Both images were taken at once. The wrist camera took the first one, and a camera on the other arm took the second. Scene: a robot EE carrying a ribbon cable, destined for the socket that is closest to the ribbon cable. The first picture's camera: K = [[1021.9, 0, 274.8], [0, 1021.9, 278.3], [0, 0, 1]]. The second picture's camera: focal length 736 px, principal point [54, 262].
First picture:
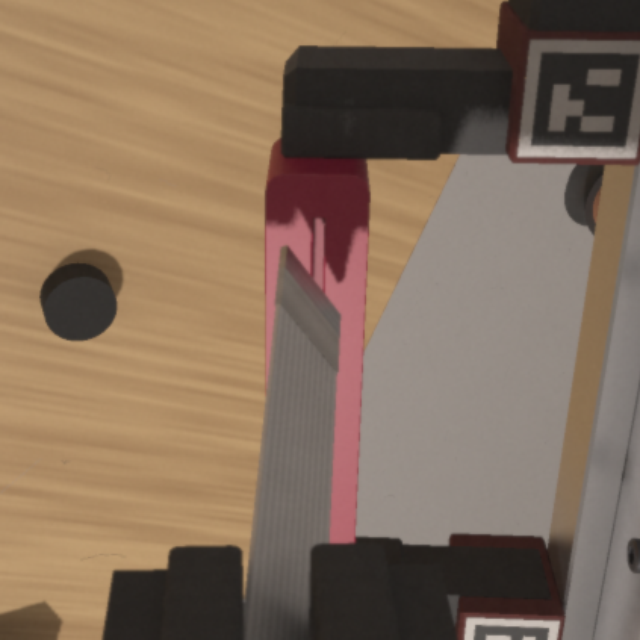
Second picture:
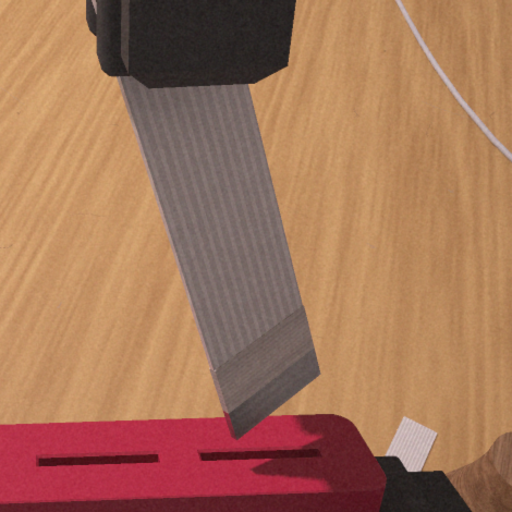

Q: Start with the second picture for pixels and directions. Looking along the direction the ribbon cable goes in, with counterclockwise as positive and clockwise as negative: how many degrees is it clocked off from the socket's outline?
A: 29.6°

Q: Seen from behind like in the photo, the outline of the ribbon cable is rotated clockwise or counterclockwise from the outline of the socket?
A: counterclockwise

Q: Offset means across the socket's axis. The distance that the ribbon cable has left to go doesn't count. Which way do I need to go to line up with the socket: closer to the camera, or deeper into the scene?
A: Closer to the camera.

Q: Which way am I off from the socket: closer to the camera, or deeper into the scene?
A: Deeper into the scene.

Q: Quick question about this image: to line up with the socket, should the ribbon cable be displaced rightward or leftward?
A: It should be displaced leftward.

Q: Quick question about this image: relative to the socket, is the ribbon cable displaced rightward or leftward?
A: It's displaced rightward.

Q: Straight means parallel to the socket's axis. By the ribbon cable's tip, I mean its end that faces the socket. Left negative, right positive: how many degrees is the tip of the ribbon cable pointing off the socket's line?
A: 18.4°

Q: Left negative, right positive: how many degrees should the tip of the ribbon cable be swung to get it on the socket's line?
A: -18.4°

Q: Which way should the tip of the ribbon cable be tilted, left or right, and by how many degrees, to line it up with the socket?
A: Left, 18.4 degrees
